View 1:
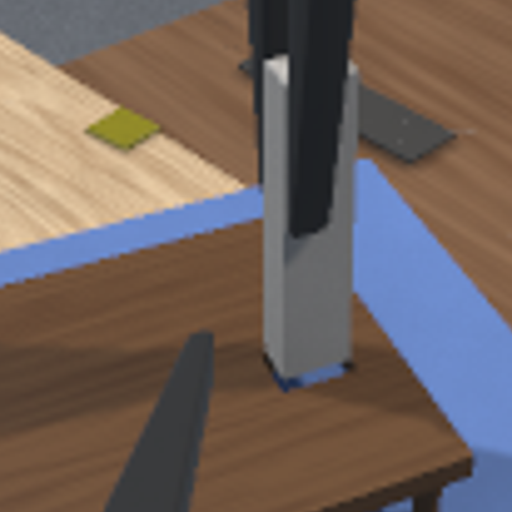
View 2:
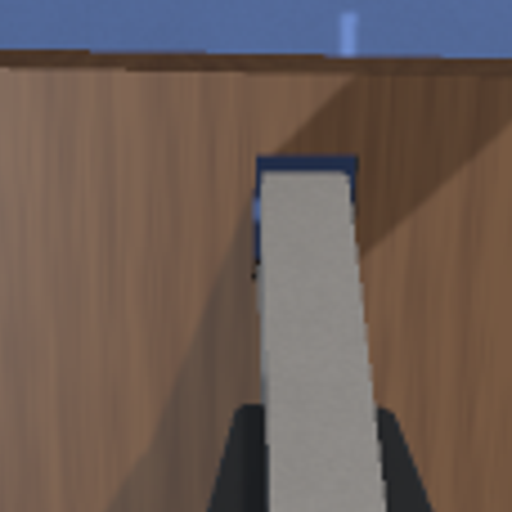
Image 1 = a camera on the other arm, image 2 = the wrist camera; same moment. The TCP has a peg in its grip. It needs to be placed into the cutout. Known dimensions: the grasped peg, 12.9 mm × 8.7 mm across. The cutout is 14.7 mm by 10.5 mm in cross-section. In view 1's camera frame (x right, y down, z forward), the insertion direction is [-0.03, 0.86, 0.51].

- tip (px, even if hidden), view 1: [306, 356]
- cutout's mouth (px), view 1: [308, 362]
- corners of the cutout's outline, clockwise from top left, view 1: [260, 355], [333, 333], [357, 369], [282, 392]
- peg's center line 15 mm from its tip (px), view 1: [307, 291]
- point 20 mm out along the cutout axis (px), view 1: [310, 276]
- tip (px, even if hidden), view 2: [302, 227]
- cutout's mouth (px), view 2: [304, 219]
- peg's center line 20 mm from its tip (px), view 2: [309, 329]
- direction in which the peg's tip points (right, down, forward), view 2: [0.01, -0.38, 0.93]
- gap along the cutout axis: 1 mm
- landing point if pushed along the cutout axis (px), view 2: [302, 221]
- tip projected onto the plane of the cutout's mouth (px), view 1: [306, 361]
